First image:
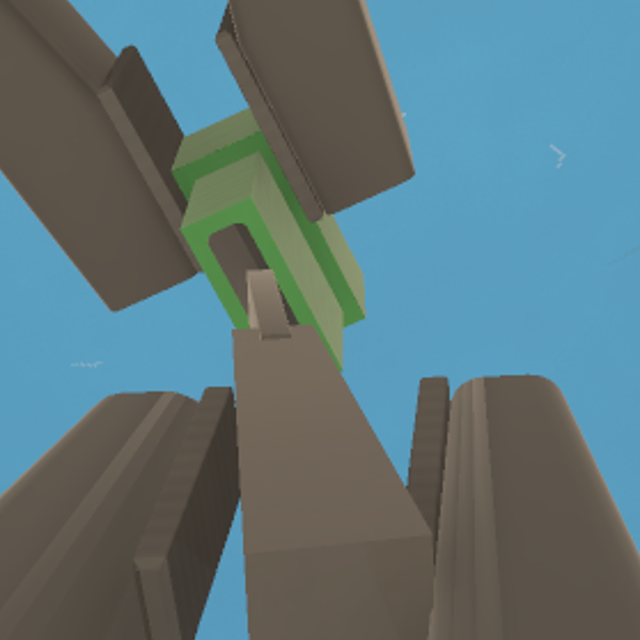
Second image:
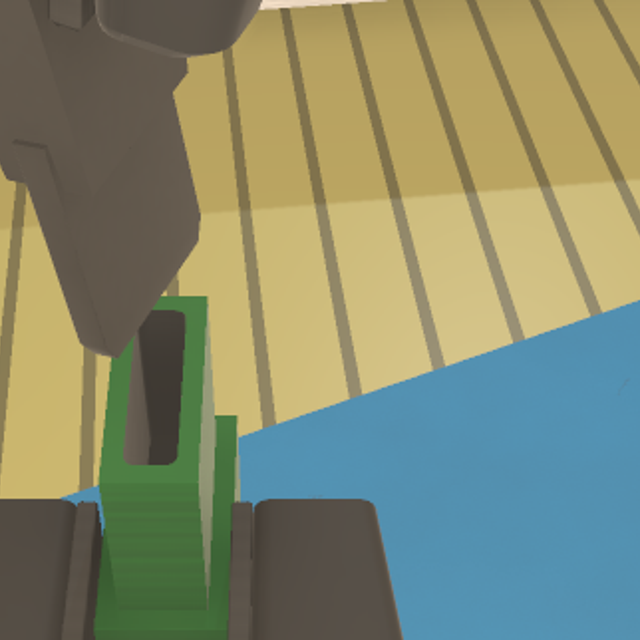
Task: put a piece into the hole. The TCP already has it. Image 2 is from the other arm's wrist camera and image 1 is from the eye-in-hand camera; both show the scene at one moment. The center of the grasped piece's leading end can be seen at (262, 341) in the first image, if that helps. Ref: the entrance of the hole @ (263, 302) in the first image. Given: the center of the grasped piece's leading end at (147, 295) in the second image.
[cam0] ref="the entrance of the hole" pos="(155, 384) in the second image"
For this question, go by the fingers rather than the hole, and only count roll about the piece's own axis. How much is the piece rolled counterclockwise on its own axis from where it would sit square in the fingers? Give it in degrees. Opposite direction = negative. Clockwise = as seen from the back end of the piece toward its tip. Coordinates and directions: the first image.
-4
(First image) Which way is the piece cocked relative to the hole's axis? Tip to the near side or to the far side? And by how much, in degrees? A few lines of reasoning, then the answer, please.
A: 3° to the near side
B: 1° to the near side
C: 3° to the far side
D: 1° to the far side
If it were straight, the piece would be seen about 23° from end-on
It's seen about 20° from end-on
Its back end leans 23 - 20 = 3° to the near side, so its tip points to the far side
Answer: C
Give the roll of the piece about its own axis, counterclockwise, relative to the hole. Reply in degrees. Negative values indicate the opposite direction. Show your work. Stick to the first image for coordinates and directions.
Across its tip, its midline runs from (251, 342) to (273, 341)
Matched to the hole, that would run from (252, 346) to (272, 336)
So it's rolled about 24° clockwise
Answer: -24
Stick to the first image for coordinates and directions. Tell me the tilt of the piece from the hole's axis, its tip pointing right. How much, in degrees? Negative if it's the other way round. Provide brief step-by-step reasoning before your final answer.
Tip at (262, 341)
30 mm back along its center line: (304, 531)
If it were straight, that would be at (235, 559)
The difference has a component of 64.7 px right
At about 18.98 px/mm, that's 64.7 / 18.98 = 3.4 mm
Its back end leans asin(3.4 / 30) = 7° that way, so its tip points left
Answer: -7
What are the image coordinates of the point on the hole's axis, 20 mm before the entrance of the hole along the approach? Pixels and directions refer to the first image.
(249, 415)
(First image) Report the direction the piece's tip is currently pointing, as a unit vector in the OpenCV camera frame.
[-0.24, -0.33, 0.91]
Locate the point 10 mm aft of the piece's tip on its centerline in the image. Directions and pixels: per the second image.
(108, 155)
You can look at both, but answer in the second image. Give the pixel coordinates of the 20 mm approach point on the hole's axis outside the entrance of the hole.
(127, 112)
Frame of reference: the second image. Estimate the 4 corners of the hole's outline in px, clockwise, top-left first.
(136, 310), (186, 310), (177, 465), (122, 465)
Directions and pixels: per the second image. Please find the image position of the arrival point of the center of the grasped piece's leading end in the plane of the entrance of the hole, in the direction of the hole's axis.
(156, 379)
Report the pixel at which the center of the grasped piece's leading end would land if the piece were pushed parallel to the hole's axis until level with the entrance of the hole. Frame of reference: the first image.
(266, 306)
